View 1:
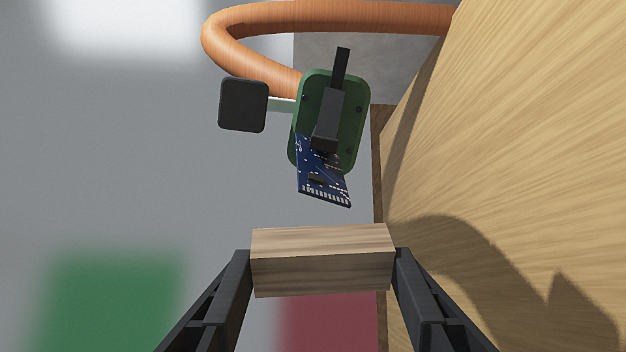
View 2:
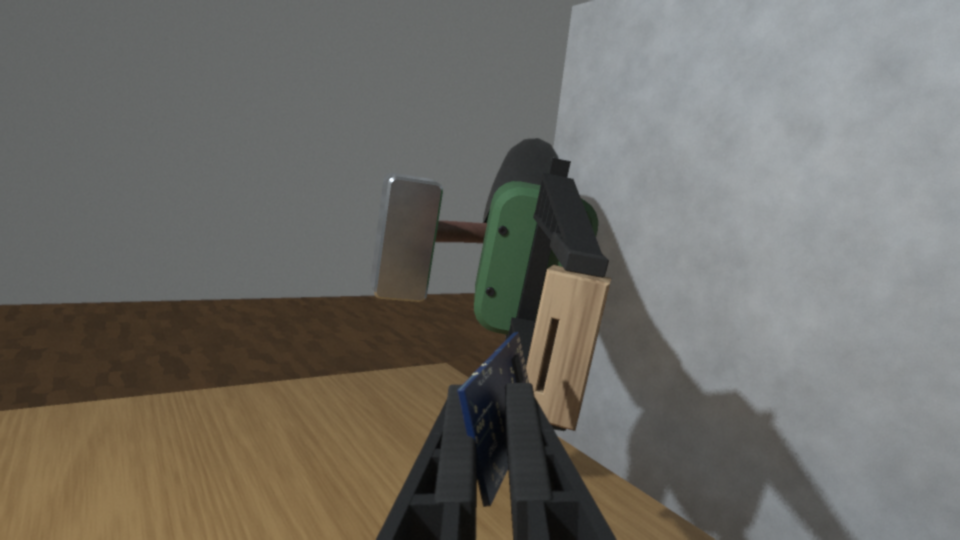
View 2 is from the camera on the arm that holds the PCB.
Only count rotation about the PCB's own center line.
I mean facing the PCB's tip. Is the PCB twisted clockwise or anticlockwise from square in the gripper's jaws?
clockwise

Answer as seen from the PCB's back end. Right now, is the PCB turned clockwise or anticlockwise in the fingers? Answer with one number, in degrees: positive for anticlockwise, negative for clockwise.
+11

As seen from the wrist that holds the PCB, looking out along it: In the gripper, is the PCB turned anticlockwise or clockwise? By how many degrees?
anticlockwise, 11°

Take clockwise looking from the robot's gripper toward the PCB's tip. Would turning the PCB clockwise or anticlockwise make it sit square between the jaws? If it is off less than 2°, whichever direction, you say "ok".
clockwise
